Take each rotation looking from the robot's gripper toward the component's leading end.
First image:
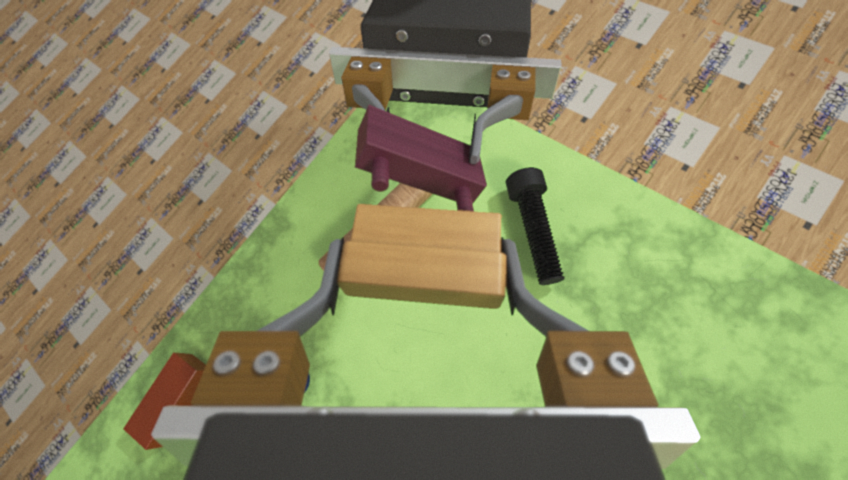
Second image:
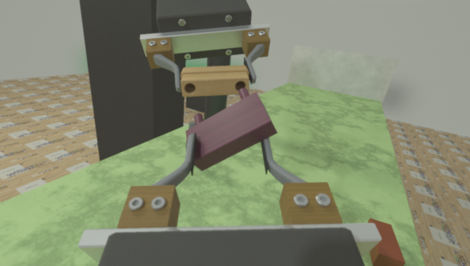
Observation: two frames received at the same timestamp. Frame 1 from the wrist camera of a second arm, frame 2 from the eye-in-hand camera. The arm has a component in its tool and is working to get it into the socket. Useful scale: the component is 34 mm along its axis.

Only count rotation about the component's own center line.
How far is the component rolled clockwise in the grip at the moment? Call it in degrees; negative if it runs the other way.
-27
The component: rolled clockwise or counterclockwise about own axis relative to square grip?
Counterclockwise
